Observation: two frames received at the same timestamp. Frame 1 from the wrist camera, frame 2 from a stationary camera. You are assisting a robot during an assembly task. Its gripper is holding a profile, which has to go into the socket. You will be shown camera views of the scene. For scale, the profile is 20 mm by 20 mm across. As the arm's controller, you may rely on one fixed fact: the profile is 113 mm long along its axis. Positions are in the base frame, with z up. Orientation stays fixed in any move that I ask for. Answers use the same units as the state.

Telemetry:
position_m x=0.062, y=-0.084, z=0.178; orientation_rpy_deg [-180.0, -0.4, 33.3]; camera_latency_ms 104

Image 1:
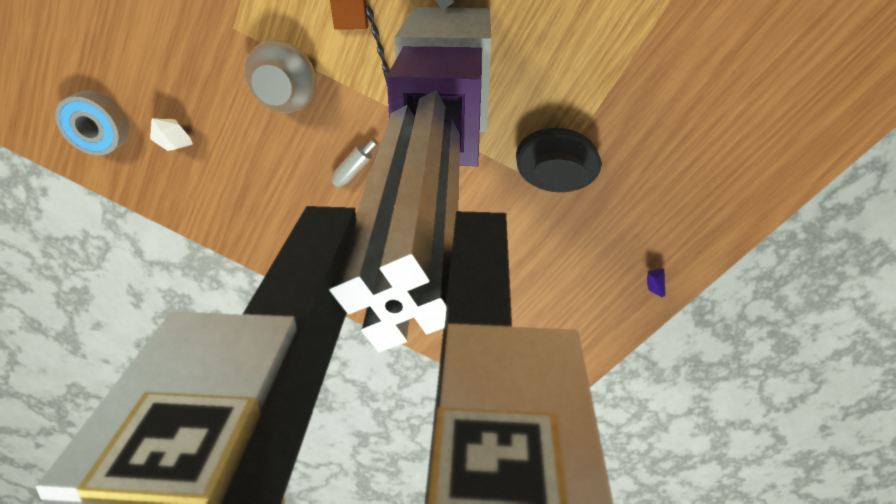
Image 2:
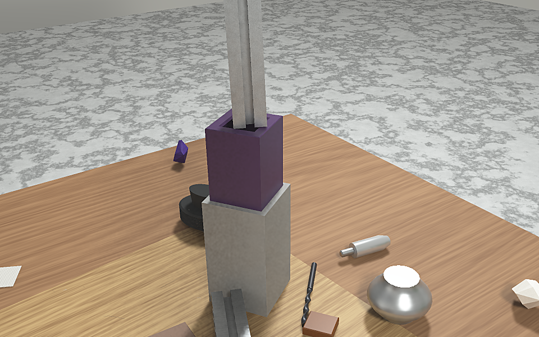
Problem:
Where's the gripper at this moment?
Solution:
x=0.062, y=-0.084, z=0.178
